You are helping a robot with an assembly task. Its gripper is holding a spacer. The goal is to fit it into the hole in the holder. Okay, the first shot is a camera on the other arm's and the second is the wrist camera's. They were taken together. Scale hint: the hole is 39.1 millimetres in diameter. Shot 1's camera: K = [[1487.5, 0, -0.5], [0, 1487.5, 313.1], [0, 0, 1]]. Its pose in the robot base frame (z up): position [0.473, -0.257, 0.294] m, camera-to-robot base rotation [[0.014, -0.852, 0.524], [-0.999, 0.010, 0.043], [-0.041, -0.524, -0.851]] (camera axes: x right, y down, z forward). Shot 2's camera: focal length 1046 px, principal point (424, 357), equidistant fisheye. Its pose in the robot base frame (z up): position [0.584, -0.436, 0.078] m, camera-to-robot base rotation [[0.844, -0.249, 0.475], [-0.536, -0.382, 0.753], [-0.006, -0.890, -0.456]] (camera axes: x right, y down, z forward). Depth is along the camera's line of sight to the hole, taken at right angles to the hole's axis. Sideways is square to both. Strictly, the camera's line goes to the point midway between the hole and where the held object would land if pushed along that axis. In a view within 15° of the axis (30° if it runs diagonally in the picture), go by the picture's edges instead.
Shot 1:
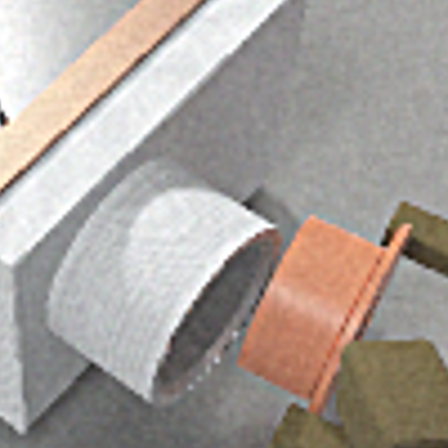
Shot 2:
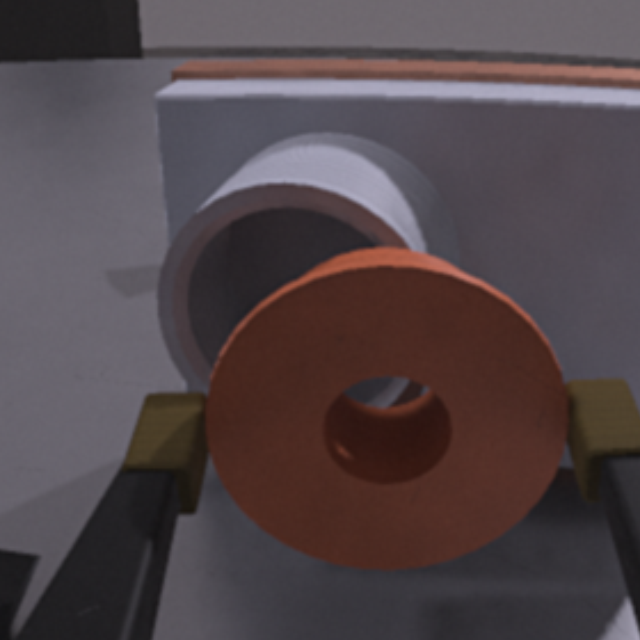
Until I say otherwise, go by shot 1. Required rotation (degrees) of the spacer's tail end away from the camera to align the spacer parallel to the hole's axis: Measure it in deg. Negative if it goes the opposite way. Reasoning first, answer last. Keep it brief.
If it were straight, the spacer would be seen about 76° from end-on
It's seen about 84° from end-on
Its tail end leans 84 - 76 = 8° away from the camera, so its leading end points towards the camera
Answer: -8

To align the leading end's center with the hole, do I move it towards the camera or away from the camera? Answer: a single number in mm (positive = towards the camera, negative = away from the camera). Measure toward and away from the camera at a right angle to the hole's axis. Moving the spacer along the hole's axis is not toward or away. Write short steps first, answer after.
Shot 1: leading end at (276, 291), hole at (217, 318)
Shot 2: leading end at (385, 358), hole at (293, 322)
Let g be the gap along the axis, d the offset away from shot 1's camera, and s the offset downward in shot 1
s ≈ -12.6 mm
In shot 1 it looks 7.6 mm out along the axis: 0.97 g + 0.26 d = 7.6
In shot 2 it looks 15.5 mm across the axis (right is positive): 0.87 d - 0.49 s = 15.5
Solving: g = 5.0 mm, d = 10.7 mm
Answer: 10.7

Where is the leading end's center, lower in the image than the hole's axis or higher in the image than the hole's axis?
higher

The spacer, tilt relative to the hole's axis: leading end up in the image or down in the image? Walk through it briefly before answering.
Leading end at (276, 291)
20 mm back along its center line: (355, 329)
If it were straight, that would be at (348, 339)
The difference has a component of 12.4 px up in the image
At about 4.43 px/mm, that's 12.4 / 4.43 = 2.8 mm
Its tail end leans asin(2.8 / 20) = 8° that way, so its leading end points down in the image
Answer: down
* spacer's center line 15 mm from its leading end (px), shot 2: (386, 409)
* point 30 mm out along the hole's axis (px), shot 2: (241, 412)
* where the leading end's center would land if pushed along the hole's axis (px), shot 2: (390, 344)
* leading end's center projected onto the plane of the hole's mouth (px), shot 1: (258, 280)

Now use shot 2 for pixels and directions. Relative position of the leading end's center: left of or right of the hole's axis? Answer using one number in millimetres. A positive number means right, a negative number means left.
16.0
